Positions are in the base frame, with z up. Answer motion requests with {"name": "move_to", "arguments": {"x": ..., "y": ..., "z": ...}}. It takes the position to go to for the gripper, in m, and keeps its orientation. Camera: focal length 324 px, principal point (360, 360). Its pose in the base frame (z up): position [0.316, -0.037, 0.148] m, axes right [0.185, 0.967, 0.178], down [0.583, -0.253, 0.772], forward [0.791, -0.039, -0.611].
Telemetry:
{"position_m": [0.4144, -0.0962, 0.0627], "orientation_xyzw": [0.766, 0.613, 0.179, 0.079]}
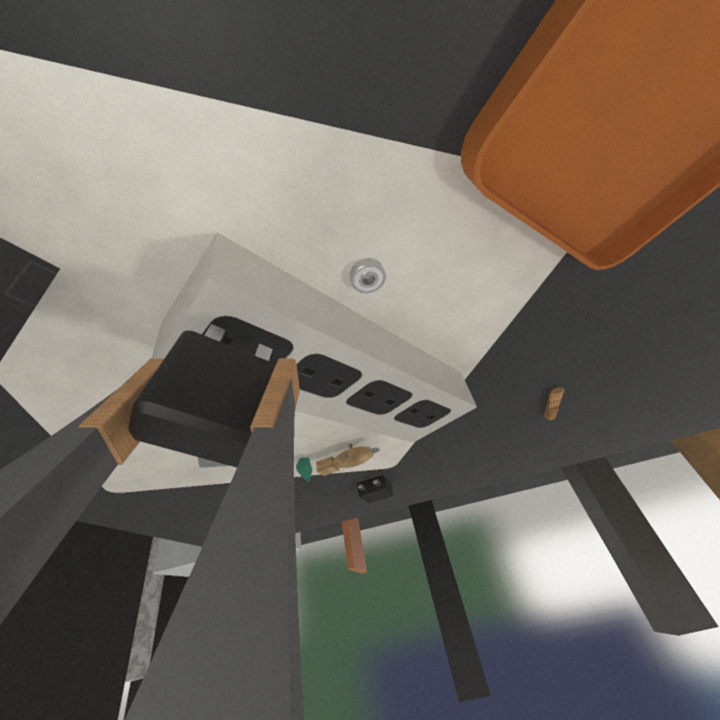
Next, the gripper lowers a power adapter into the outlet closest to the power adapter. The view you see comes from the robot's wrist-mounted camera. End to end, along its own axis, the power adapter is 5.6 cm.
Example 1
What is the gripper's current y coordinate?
-0.0962 m
